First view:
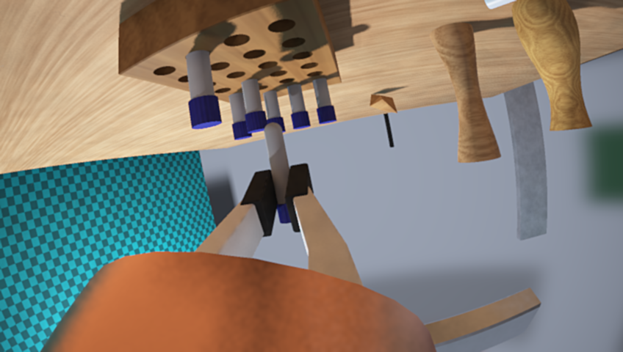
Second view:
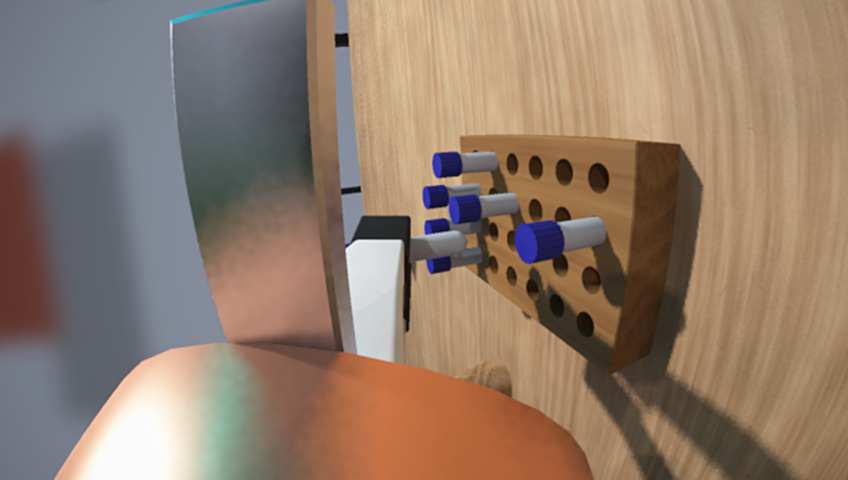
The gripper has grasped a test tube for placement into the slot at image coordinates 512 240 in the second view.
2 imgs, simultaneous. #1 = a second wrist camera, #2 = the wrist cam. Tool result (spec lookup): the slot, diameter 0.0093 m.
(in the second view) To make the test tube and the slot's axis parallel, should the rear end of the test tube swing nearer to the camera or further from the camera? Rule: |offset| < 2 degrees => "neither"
neither
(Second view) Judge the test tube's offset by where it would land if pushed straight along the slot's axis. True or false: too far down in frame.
False
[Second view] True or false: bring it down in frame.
True
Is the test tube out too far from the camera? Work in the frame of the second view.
No
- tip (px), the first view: (271, 122)
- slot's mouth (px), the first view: (278, 73)
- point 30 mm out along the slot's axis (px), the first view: (289, 130)
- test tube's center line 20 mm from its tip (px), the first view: (279, 164)
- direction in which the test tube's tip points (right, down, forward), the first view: [-0.19, -0.98, -0.09]
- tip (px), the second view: (466, 240)
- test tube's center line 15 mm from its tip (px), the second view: (428, 246)
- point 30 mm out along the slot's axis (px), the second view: (447, 251)
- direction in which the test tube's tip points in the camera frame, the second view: [0.95, -0.15, 0.28]
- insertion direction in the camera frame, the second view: [0.95, -0.15, 0.28]
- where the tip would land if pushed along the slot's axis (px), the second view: (522, 231)
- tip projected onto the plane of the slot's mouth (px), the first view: (262, 73)
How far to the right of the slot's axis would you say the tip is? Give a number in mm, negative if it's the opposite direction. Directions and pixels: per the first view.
-8
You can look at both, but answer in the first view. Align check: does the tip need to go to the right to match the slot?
yes
